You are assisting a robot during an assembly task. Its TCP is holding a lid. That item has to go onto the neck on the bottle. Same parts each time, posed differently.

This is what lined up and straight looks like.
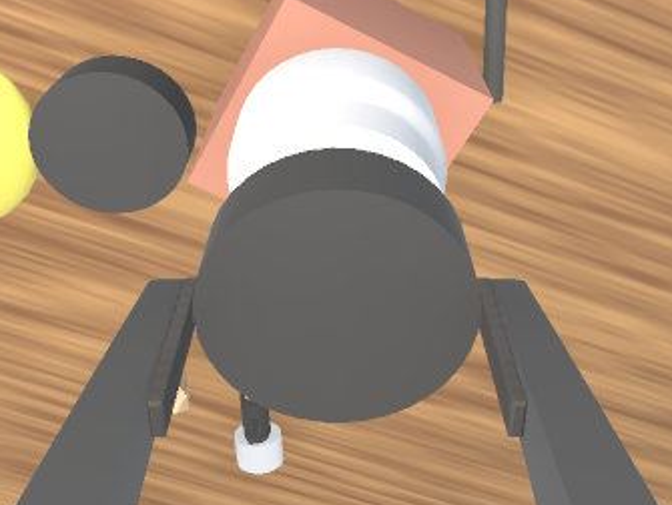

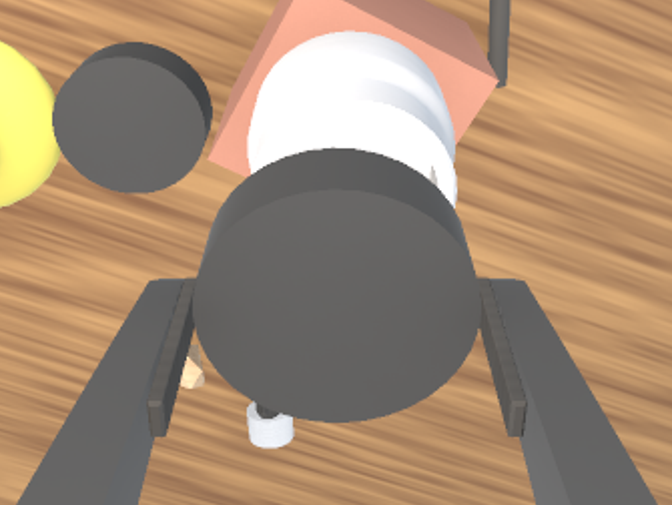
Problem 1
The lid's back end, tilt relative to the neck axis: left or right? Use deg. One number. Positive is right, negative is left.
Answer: 0
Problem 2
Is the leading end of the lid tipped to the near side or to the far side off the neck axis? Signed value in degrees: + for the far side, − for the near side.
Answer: 0
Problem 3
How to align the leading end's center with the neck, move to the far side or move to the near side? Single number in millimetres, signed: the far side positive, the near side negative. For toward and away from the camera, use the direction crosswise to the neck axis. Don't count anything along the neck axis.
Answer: -0.7
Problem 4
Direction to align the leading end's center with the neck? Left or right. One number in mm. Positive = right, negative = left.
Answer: 3.5
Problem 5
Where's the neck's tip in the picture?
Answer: (353, 196)

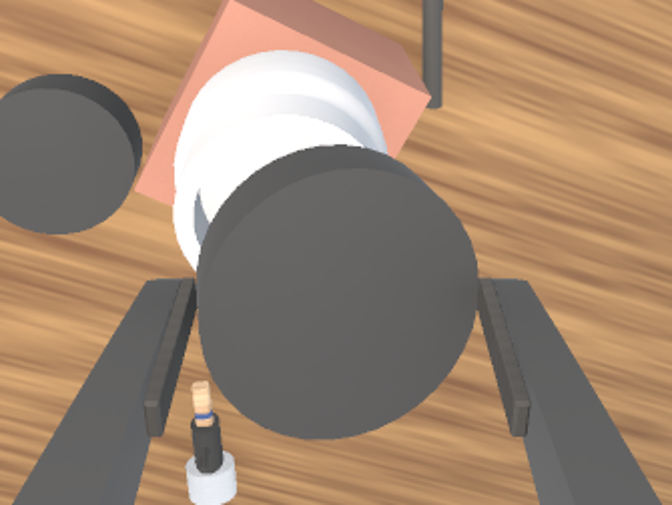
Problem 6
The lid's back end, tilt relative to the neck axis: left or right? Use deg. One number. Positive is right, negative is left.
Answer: 9
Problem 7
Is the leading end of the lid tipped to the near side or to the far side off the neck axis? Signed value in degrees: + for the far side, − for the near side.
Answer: 7
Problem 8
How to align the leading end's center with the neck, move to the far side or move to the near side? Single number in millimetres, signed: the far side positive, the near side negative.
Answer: -2.6
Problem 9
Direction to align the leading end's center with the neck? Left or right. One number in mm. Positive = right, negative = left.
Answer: -8.1
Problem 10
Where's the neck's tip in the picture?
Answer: (283, 217)

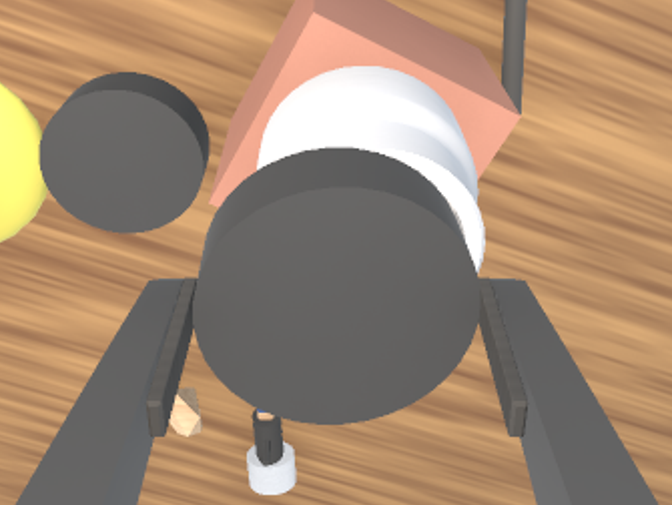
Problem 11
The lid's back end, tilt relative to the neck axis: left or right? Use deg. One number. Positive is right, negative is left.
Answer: 2
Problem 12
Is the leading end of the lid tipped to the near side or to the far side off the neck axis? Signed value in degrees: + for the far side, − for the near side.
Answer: 1
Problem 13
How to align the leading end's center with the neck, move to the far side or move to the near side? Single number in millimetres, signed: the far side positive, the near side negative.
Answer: 2.9
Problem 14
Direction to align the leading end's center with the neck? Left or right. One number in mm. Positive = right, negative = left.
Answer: 7.5
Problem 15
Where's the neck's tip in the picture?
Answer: (372, 251)

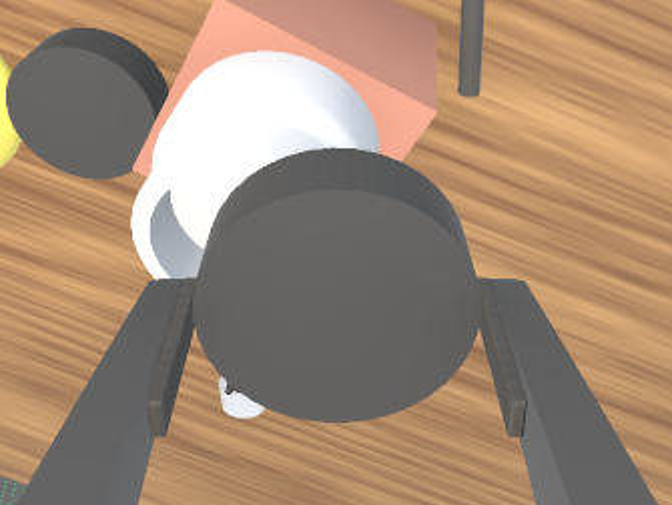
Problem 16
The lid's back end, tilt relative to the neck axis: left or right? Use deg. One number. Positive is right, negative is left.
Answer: 5
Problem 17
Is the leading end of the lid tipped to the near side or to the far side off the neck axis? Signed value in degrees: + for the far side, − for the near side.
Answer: 8
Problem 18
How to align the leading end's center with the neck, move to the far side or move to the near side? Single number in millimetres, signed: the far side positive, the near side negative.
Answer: 7.1
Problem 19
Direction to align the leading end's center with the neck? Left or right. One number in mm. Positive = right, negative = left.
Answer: -18.7
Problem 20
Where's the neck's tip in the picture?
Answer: (239, 247)

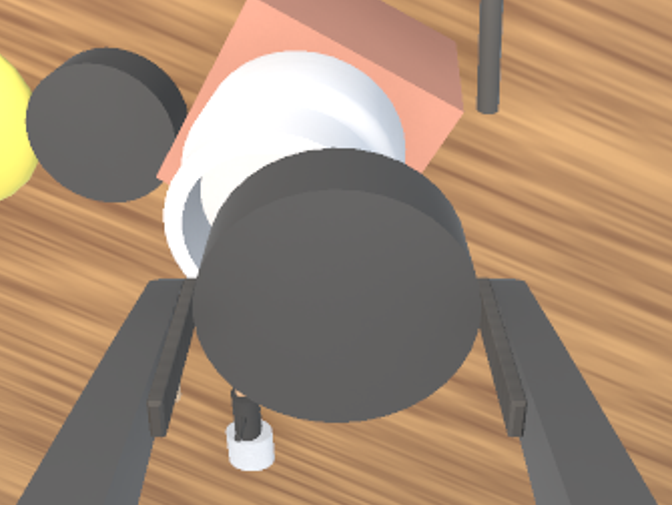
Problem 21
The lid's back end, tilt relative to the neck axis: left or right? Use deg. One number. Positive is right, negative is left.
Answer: 7
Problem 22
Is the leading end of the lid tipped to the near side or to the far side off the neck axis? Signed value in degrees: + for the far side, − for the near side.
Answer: 2
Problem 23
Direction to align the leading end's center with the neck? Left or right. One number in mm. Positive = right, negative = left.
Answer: -13.1
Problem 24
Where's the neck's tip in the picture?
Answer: (272, 235)

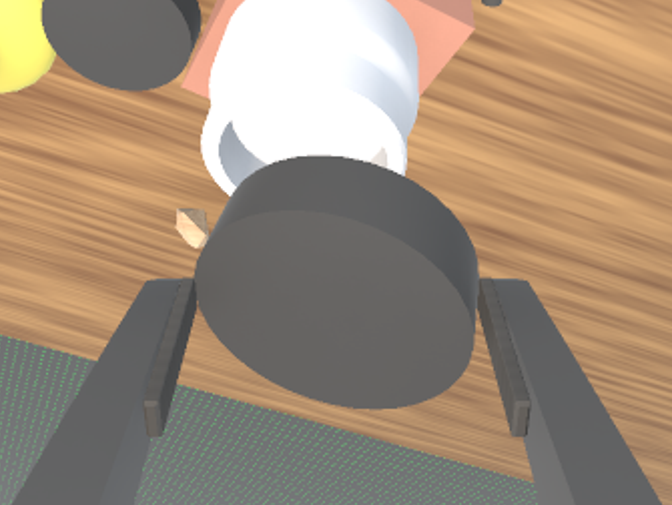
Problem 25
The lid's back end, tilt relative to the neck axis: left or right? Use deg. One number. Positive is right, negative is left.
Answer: -9
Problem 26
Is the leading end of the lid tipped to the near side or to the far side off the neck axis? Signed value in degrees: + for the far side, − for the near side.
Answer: 5
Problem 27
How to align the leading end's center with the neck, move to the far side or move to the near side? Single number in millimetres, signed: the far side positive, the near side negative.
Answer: 2.0
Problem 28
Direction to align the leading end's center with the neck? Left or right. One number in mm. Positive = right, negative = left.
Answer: -11.0
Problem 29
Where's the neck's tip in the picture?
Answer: (302, 161)

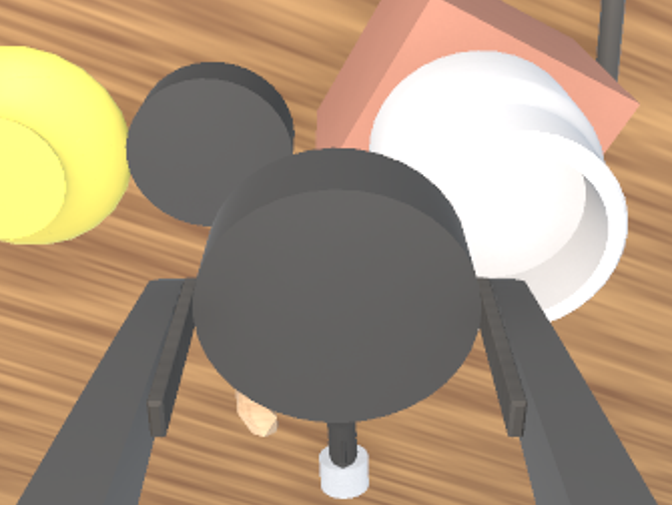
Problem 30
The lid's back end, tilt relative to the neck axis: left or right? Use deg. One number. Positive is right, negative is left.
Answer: -1
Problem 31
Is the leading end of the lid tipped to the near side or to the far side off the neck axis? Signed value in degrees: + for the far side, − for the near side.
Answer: -1
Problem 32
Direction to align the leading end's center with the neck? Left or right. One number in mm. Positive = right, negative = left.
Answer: 32.8
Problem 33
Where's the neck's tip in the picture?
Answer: (511, 239)
